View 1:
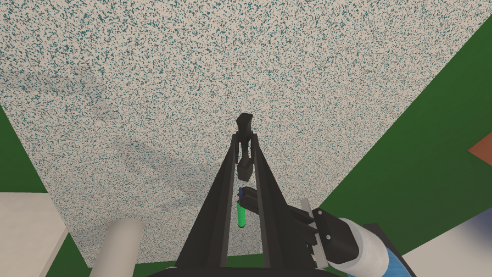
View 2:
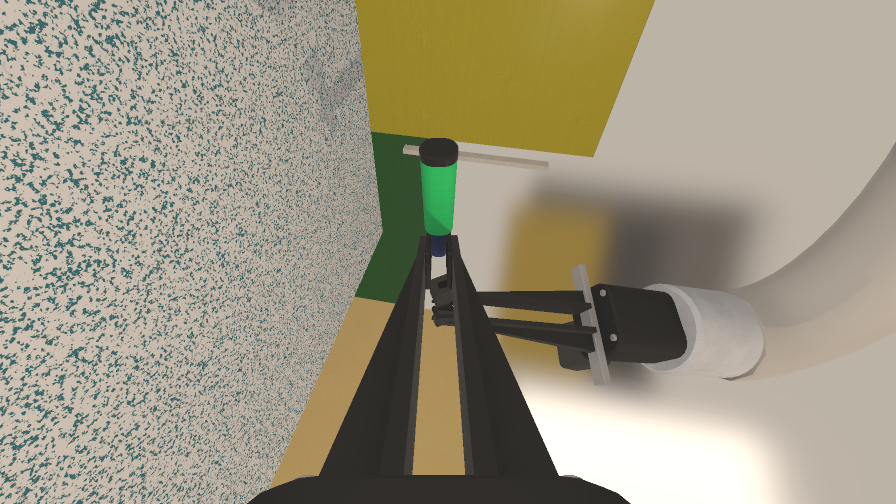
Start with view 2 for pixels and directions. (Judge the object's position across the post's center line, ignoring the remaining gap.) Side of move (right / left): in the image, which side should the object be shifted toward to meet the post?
Left

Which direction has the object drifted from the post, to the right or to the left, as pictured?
It has drifted to the right.

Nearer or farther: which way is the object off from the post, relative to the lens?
Nearer
